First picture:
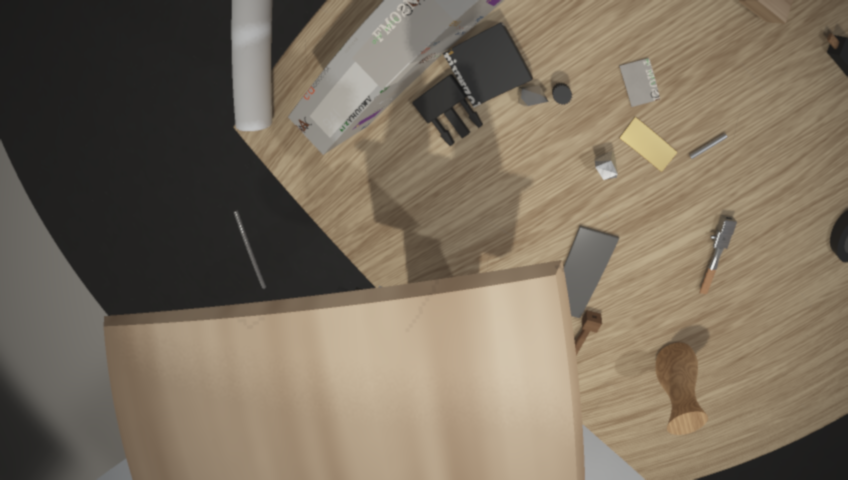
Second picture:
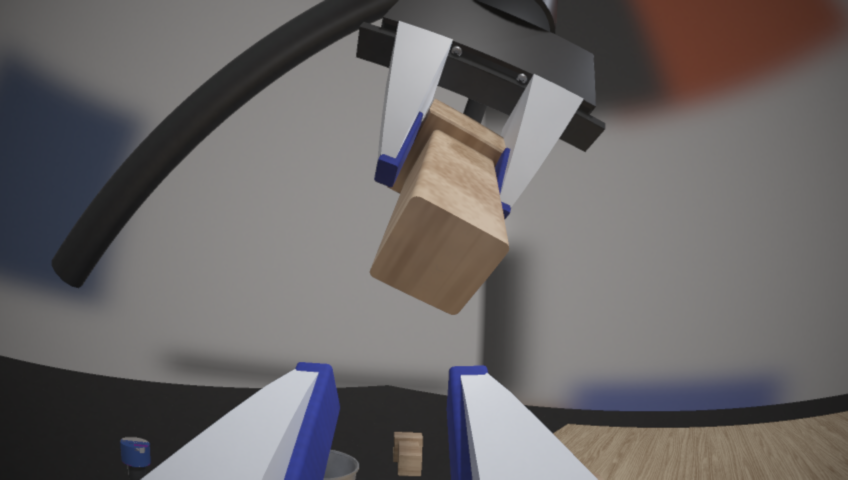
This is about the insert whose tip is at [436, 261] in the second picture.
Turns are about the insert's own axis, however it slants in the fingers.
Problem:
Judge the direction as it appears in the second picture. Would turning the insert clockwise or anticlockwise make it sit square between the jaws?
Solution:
anticlockwise
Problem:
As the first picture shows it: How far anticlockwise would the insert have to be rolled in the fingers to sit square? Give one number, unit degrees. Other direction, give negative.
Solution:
-8
